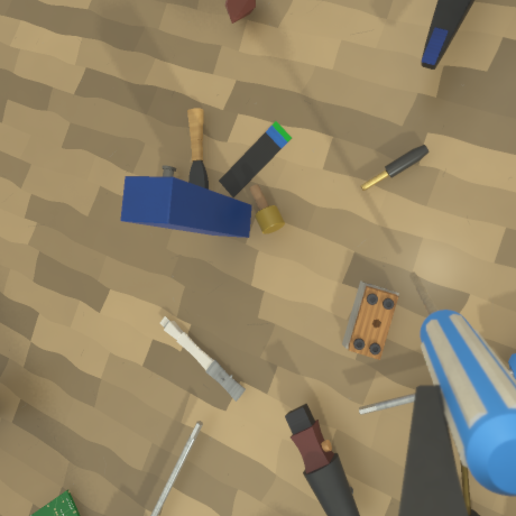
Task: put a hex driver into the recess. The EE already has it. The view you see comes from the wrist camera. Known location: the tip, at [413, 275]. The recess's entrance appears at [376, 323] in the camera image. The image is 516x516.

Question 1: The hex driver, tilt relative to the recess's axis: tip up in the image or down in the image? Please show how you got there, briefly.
Tip at [413, 275]
50 mm back along its center line: [427, 301]
If it were straight, that would be at [433, 284]
The difference has a component of 17.1 px down in the image
At about 2.29 px/mm, that's 17.1 / 2.29 = 7.5 mm
Its rear end leans asin(7.5 / 50) = 9° that way, so its tip points up in the image
Final answer: up
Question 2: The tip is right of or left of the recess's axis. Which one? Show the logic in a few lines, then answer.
Tip at [413, 275], recess at [376, 323]
Gap along the axis ≈ 0.4 mm
Pushed straight in, it lands at [412, 275]
Its miss has a component of 36.3 px right
Scale that way ≈ 1.78 px/mm
Offset = 36.3 / 1.78 = 20.4 mm
Final answer: right
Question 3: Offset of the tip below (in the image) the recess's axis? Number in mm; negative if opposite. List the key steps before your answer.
Tip at [413, 275], recess at [376, 323]
Gap along the axis ≈ 0.4 mm
Pushed straight in, it lands at [412, 275]
Its miss has a component of 48.3 px up in the image
Scale that way ≈ 1.78 px/mm
Offset = 48.3 / 1.78 = 27.1 mm
Final answer: -27.1
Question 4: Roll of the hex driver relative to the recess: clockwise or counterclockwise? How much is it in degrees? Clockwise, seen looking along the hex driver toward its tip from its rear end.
Hard to tell from this view: probably between 27° clockwise and 7° counterclockwise. I'd look again from closer, or from another side.
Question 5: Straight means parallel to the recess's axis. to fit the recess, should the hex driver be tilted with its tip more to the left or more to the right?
left
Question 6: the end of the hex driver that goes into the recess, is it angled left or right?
right
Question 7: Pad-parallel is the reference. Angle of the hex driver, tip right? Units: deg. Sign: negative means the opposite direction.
2
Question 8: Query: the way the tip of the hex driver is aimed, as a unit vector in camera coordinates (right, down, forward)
[0.08, -0.14, 0.99]
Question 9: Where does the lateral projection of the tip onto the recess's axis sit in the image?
[376, 323]
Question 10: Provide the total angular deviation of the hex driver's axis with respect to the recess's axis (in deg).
9
